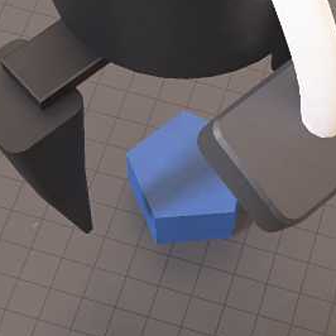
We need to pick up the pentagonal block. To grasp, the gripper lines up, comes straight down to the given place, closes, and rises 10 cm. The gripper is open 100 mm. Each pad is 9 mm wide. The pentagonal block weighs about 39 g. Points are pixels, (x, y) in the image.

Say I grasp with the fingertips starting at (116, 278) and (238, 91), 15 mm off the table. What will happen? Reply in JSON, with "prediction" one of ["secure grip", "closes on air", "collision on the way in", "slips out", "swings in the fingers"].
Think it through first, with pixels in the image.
Way in: clear.
The fingers overlap it by 11 mm from their tips.
Width at the pads: 48 mm
Once gripped, the pads press on it head-on.
Weight: about 39 g
Center of mass: (189, 180), 4 mm horizontally from the middle of where it's gripped
The pads can hold that.
Answer: {"prediction": "secure grip"}
